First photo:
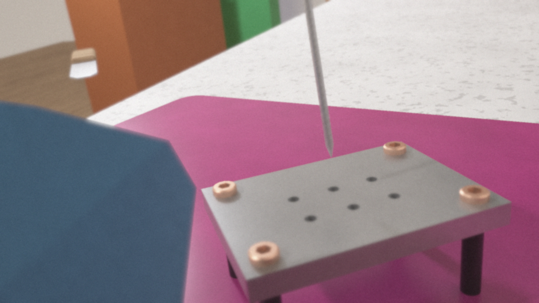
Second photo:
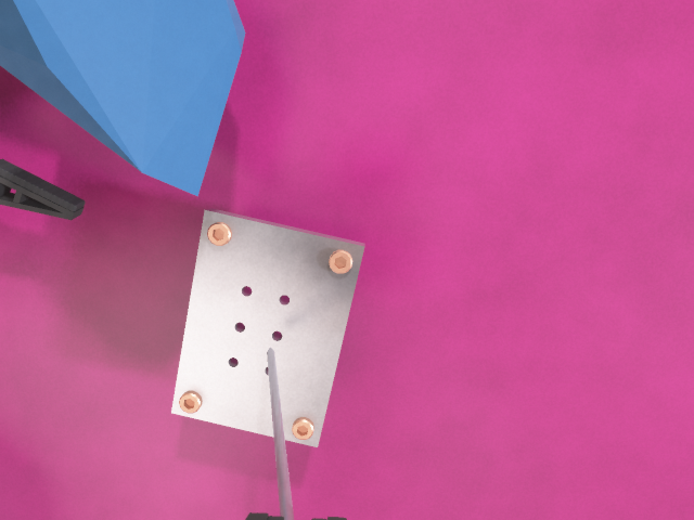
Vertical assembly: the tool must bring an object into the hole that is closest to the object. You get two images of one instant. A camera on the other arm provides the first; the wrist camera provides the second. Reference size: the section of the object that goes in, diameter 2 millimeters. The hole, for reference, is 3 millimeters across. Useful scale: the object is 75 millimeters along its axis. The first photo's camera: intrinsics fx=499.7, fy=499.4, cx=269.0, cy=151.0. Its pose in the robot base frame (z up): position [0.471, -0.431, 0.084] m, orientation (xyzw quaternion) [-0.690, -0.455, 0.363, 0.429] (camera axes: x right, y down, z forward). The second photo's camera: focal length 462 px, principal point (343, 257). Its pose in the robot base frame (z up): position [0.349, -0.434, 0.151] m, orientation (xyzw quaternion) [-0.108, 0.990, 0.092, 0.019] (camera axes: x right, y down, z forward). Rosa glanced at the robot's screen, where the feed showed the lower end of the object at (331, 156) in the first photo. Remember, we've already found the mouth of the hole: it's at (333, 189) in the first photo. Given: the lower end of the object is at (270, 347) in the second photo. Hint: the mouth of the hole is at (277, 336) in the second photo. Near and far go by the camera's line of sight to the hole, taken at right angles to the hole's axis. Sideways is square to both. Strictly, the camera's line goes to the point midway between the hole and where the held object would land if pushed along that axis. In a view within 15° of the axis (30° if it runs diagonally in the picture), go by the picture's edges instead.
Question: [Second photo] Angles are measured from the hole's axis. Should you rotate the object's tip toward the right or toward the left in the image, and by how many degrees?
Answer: Toward the right, 14.9°
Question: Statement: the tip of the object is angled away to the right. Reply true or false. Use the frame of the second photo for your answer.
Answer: false
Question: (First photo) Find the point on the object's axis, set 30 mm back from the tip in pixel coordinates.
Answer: (312, 36)
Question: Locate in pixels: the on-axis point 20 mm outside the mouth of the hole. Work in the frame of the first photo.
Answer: (328, 115)
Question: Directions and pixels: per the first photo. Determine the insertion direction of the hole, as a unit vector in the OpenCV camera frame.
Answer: [0.11, 0.92, 0.37]
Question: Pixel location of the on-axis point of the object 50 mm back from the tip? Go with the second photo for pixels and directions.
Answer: (283, 480)
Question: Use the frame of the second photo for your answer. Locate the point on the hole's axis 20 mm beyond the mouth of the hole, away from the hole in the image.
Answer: (260, 364)
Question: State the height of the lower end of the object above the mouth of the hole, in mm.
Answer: 9.0 mm
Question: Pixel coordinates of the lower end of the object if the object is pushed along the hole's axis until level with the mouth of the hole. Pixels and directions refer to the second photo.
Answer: (276, 336)
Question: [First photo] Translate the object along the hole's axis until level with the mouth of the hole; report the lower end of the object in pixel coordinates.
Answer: (333, 189)
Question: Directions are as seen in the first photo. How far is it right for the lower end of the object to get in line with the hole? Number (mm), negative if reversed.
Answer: 0.0
